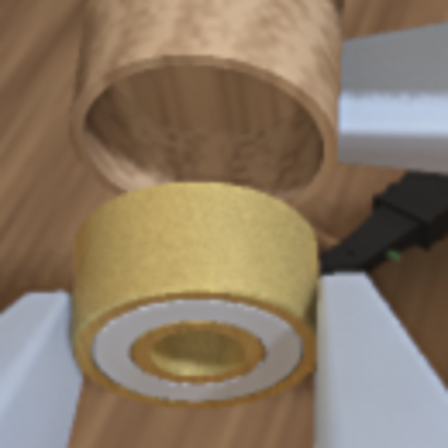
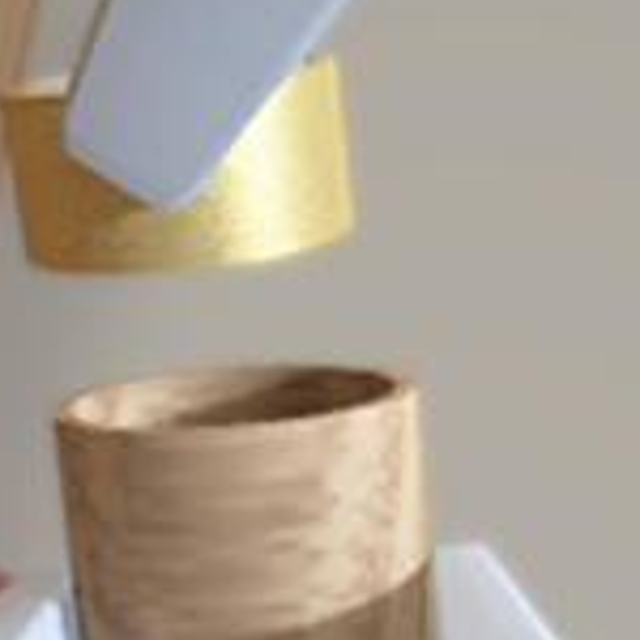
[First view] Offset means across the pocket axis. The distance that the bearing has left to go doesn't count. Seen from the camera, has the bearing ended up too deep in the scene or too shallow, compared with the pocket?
Too deep

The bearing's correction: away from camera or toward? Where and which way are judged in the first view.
Toward the camera.

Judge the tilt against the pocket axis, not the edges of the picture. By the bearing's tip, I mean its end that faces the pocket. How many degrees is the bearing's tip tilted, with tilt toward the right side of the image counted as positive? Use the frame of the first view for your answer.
-4.8°

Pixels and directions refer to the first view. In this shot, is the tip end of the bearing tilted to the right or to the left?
It's tilted to the left.
